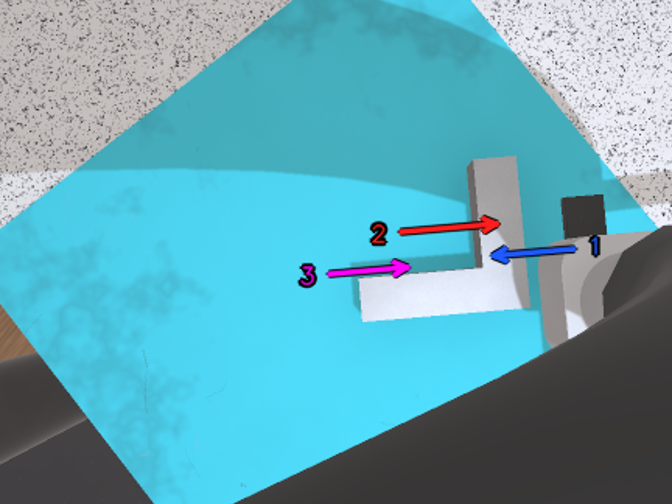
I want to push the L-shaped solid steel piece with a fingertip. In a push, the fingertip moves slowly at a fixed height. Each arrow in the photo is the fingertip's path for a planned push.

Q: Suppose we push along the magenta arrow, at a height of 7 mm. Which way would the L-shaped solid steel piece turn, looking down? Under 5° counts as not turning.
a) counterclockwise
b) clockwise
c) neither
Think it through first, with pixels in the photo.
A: The push goes from [329, 273] to [406, 267].
In the photo, it goes mostly right.
The center of mass is at [463, 260].
The push's line passes through the center of mass.
Pushing right, through the center of mass, slides it with almost no turn.
Answer: c
